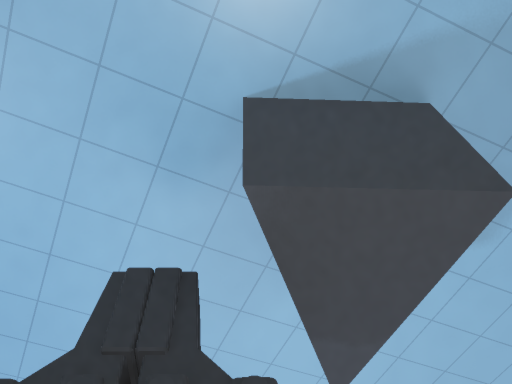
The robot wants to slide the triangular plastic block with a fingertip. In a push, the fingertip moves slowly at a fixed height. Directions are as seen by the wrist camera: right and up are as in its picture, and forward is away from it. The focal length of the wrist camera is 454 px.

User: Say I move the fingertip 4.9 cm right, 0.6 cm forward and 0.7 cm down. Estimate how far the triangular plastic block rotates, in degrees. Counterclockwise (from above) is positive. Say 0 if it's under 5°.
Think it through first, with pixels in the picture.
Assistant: The push goes from (157, 292) to (362, 317).
In the picture, it goes mostly right.
The center of mass is at (342, 212). Projected to the push's height, it's at (349, 236).
The push's line passes below the center of mass.
Pushing right, below the center of mass, turns it counterclockwise.
Answer: 40

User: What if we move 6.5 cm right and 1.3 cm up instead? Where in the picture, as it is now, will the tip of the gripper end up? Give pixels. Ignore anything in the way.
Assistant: (436, 235)

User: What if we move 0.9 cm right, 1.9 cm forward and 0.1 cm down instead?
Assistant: (205, 280)
